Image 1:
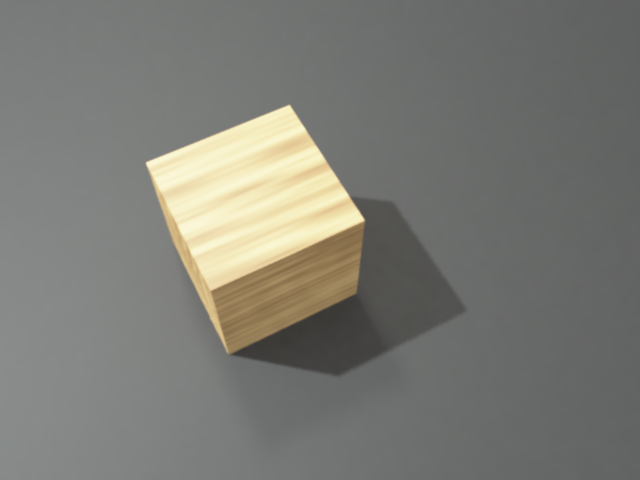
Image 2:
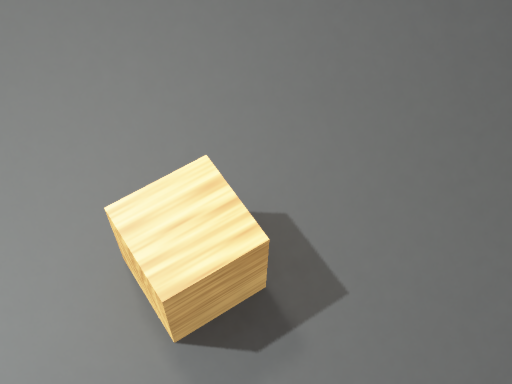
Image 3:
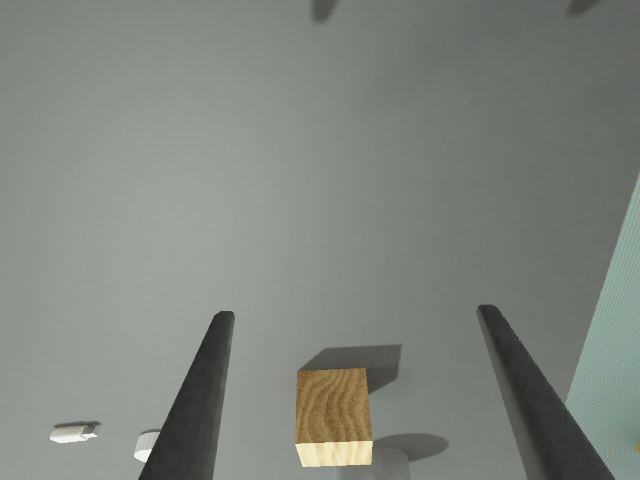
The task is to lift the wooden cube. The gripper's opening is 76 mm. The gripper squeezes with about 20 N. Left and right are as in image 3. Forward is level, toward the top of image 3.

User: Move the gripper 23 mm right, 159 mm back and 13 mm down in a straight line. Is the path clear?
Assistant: Yes.
